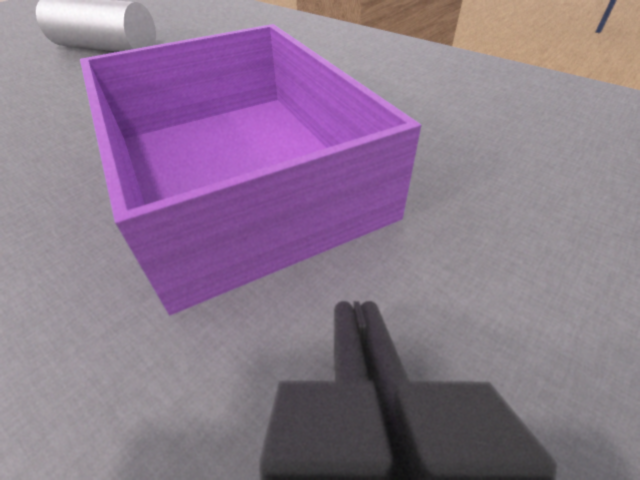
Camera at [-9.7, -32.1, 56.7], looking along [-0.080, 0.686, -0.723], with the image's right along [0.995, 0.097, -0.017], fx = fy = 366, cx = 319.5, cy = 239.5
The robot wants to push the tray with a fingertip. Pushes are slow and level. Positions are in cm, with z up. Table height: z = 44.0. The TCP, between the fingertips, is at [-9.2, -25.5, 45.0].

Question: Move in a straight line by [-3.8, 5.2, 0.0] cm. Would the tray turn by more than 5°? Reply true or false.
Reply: false
